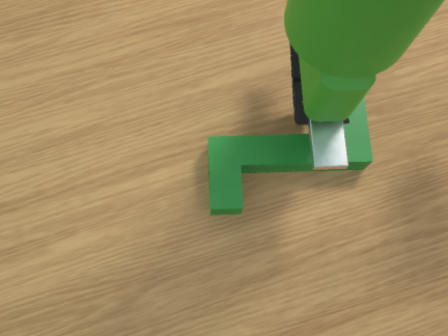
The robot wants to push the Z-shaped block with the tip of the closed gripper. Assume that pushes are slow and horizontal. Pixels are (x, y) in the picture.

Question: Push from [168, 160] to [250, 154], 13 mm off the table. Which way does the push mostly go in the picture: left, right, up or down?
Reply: right

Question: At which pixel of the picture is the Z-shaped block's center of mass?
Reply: [287, 153]

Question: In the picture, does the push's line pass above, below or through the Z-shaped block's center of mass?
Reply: Through it

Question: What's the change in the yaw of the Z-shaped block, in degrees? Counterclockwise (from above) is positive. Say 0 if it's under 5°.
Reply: 0
